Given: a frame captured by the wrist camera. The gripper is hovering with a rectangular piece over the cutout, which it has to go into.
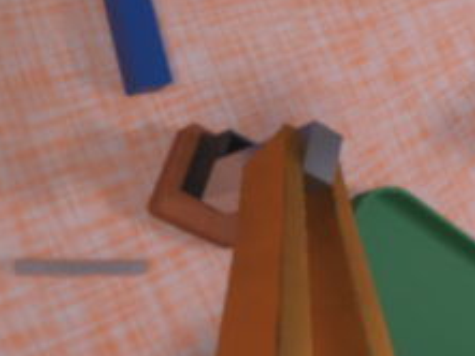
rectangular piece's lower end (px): (220, 187)
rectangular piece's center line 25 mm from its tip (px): (260, 174)
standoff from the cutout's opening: 3.2 mm
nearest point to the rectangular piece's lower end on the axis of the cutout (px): (243, 161)
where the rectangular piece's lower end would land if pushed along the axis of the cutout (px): (216, 188)
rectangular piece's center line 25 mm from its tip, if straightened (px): (260, 174)

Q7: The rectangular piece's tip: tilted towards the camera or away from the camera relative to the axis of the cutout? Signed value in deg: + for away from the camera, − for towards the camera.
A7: 0

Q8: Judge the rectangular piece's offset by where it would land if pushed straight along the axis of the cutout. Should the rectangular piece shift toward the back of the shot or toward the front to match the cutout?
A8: Toward the back

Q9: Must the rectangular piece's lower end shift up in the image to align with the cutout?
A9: yes
